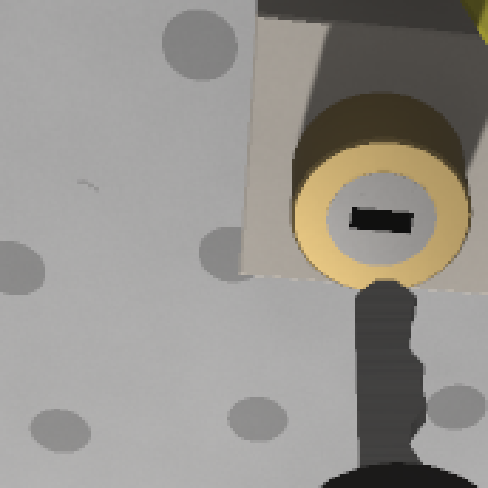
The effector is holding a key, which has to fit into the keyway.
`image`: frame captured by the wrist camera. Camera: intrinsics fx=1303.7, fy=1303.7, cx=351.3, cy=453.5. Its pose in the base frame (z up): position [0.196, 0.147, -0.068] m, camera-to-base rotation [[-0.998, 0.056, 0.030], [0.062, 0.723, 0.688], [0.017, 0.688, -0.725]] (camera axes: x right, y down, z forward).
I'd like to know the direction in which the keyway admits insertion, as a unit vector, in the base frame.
[0.00, 0.00, -1.00]
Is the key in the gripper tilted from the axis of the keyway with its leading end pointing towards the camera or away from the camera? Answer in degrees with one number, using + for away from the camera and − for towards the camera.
-2
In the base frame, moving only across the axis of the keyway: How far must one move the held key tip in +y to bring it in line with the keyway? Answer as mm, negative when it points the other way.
0
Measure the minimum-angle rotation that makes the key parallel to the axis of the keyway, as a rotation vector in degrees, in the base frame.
[2, 0, 0]
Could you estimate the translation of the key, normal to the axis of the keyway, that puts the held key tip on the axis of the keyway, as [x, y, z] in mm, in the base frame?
[-0.1, 0.0, 0.0]
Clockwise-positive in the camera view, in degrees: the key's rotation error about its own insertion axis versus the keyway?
-6°
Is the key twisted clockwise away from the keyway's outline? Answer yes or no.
No
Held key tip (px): [385, 287]
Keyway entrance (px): [381, 220]
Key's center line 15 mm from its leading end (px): [390, 380]
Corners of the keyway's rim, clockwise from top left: [351, 206], [414, 212], [410, 233], [348, 228]
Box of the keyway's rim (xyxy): [348, 206, 414, 233]
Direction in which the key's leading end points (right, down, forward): [-0.02, -0.72, 0.69]
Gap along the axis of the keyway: 13 mm
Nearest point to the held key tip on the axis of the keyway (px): [385, 287]
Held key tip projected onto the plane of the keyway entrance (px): [381, 220]
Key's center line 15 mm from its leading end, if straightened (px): [390, 375]
